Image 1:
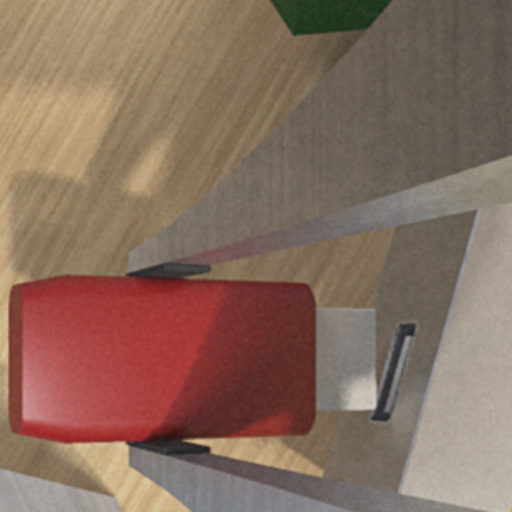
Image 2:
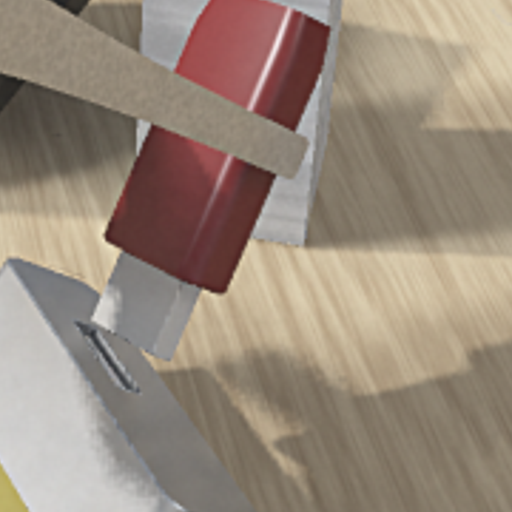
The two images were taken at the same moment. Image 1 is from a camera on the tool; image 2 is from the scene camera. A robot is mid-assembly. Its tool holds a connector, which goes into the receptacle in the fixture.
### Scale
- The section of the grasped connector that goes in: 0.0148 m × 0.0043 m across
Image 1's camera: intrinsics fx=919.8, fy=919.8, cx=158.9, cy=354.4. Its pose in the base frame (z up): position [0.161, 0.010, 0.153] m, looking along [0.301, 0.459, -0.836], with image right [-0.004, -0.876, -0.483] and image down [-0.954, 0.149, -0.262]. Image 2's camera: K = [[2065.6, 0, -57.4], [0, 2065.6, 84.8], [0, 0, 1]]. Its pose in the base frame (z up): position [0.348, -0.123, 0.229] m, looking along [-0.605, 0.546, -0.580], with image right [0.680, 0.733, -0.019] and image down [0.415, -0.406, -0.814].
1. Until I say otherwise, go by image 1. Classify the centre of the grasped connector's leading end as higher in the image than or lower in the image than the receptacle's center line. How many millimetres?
Higher, 0.4 mm
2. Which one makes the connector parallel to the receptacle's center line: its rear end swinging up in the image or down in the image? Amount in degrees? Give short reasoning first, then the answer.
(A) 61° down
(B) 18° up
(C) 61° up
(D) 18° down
Tip at (368, 359)
50 mm back along its center line: (36, 359)
If it were straight, that would be at (56, 233)
The difference has a component of 122.4 px down in the image
At about 7.74 px/mm, that's 122.4 / 7.74 = 15.8 mm
Its rear end leans asin(15.8 / 50) = 18° that way, so its tip points up in the image
Answer: B
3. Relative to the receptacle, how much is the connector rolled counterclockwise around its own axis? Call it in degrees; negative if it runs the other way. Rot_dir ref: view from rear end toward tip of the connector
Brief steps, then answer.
Across its tip, its midline runs from (368, 309) to (368, 409)
Matched to the receptacle, that would run from (368, 309) to (368, 409)
So it's rolled about 0°
Answer: 0
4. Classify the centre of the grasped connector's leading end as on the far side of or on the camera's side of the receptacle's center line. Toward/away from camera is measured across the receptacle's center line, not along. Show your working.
Image 1: tip at (368, 359), receptacle at (393, 372)
Image 2: tip at (130, 341), receptacle at (106, 356)
Let g be the gap along the axis, d the offset away from image 1's camera, and s the offset downward in image 1
s ≈ -0.4 mm
In image 1 it looks 4.0 mm out along the axis: 0.84 g + 0.55 d = 4.0
In image 2 it looks 1.3 mm across the axis (right is positive): 0.83 d - 0.56 s = 1.3
Solving: g = 3.9 mm, d = 1.3 mm
Answer: Far side
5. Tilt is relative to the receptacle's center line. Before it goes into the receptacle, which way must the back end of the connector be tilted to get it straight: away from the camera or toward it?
The back end must be tilted 5° away from the camera.
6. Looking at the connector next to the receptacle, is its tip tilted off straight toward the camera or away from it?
Its tip is tilted off away from the camera.
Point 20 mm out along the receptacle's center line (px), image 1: (279, 326)
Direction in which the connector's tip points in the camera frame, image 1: [0.93, 0.00, 0.36]
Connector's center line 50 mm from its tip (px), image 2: (267, 23)
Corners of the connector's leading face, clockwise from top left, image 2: (89, 320), (109, 327), (172, 362), (151, 355)
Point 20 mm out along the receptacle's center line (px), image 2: (187, 251)
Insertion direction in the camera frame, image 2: [-0.55, 0.79, 0.28]
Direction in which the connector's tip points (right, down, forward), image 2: [-0.39, 0.92, 0.02]
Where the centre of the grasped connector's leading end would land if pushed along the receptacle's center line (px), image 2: (114, 361)
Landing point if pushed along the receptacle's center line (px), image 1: (389, 367)
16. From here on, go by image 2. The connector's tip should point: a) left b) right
a
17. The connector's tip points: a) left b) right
b
